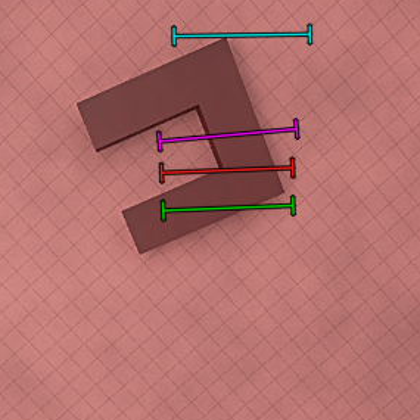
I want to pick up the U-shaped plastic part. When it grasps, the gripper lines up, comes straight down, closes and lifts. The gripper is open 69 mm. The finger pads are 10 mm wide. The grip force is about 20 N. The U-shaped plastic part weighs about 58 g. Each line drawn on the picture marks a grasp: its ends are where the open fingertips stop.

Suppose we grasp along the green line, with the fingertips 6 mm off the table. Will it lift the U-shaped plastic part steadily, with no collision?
No.
